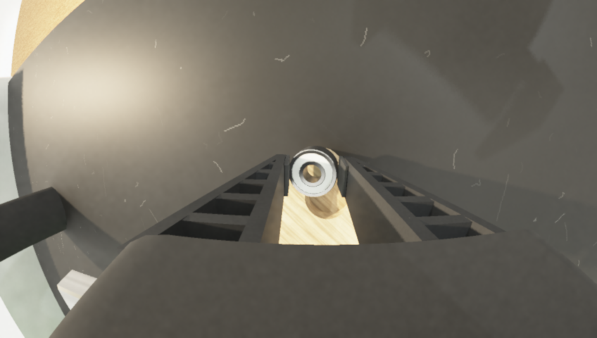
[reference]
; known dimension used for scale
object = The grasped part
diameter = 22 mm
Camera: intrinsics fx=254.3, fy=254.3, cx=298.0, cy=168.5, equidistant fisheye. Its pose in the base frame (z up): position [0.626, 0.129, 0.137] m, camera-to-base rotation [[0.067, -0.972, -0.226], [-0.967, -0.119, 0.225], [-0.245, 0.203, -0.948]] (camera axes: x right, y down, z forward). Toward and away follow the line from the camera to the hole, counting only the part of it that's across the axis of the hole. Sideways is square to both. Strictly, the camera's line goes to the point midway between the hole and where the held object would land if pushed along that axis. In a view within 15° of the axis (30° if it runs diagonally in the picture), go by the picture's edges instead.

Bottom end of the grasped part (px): (315, 168)
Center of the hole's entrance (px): (326, 198)
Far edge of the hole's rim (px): (315, 215)
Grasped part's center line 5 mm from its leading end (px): (313, 171)
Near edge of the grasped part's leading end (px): (327, 149)
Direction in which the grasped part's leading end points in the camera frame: [0.25, -0.27, 0.93]
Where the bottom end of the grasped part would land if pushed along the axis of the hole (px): (317, 166)
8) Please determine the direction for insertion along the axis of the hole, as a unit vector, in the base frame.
[0.00, 0.00, -1.00]
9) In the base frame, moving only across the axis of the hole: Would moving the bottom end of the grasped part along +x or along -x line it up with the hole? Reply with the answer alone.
-x
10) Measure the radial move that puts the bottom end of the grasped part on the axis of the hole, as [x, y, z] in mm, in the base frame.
[-16.2, -5.9, 0.0]
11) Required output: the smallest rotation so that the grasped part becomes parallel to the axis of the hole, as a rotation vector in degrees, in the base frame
[0, 4, 0]
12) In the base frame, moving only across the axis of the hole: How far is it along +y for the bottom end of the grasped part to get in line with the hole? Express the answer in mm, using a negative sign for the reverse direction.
-6
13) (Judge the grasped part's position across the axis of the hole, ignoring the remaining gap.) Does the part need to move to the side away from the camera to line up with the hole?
Yes
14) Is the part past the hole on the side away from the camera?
No
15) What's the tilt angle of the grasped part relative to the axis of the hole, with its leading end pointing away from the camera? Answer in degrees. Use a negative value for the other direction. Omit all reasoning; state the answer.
-3
